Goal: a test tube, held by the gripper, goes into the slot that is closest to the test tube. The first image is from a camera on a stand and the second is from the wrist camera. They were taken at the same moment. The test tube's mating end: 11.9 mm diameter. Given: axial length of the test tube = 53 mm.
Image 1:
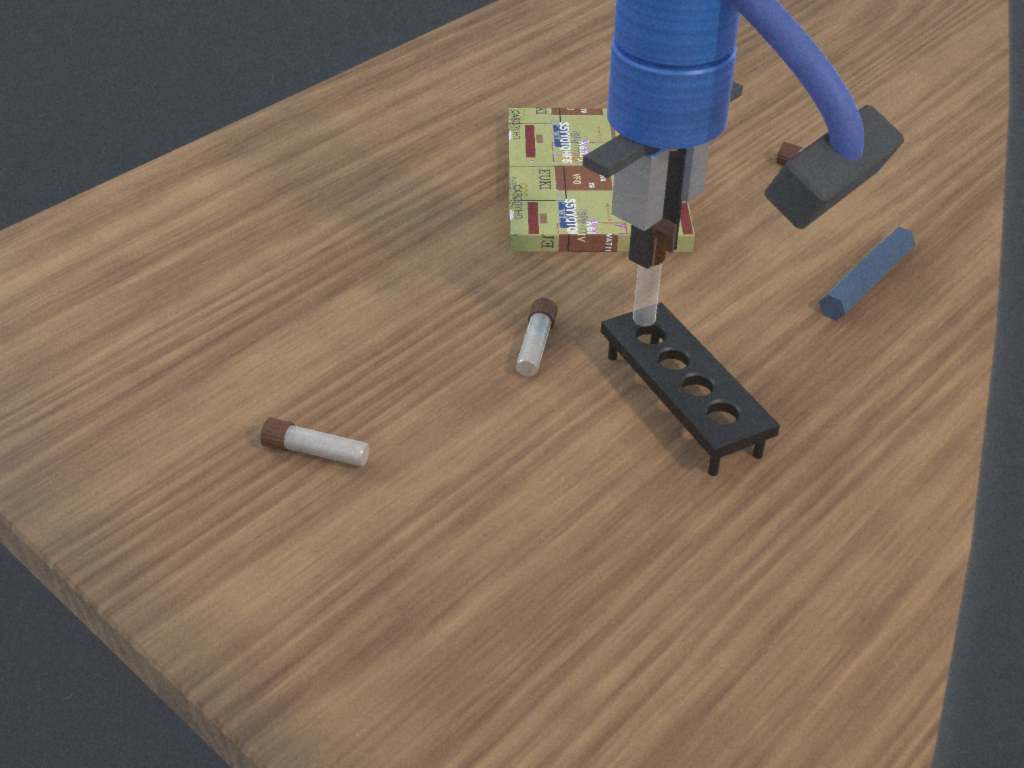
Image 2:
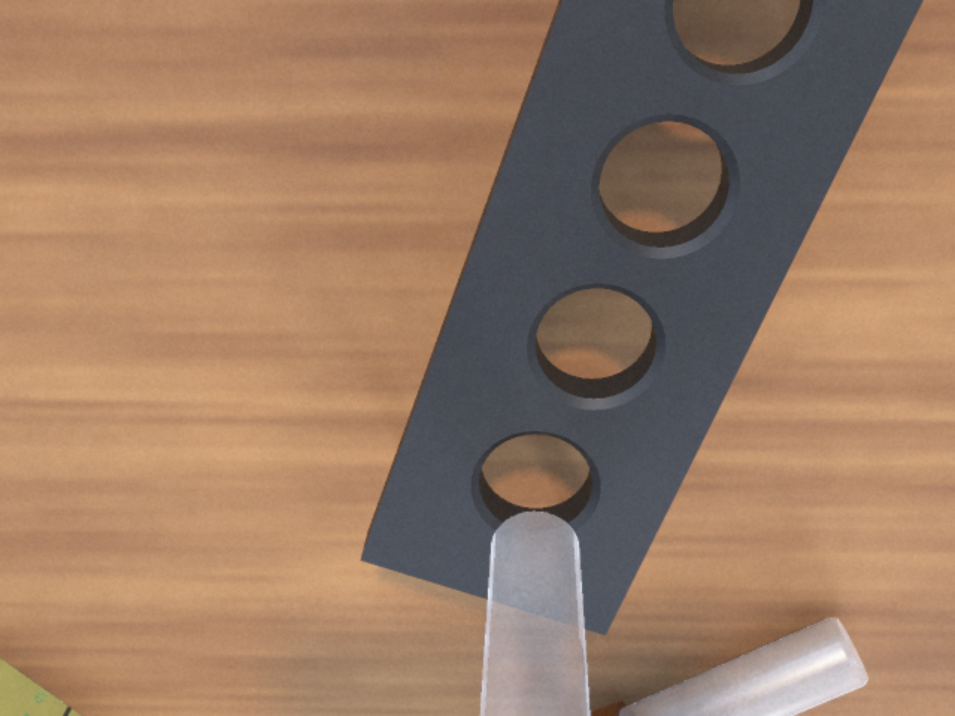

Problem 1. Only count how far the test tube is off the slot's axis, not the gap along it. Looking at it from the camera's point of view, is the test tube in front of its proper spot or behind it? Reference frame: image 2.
behind
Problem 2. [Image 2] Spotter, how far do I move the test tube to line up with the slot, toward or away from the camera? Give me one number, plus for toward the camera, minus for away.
+5.1 mm
